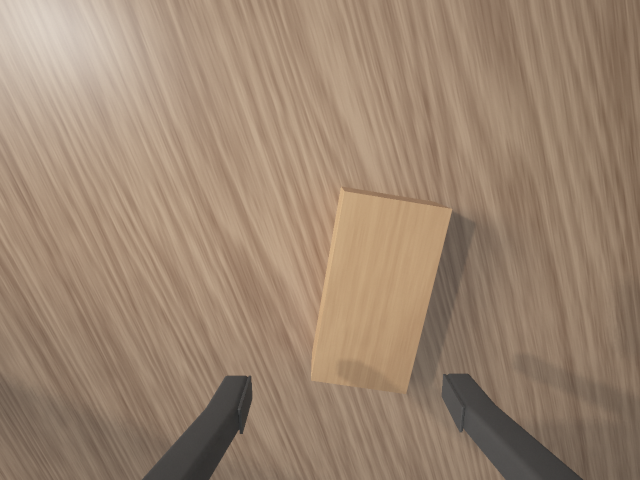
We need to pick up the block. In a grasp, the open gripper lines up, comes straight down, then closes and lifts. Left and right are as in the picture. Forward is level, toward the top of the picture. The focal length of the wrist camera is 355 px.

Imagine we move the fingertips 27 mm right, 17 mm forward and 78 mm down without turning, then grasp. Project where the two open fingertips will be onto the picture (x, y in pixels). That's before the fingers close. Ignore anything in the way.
(319, 279) and (445, 278)

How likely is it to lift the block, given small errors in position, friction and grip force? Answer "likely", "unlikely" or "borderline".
likely
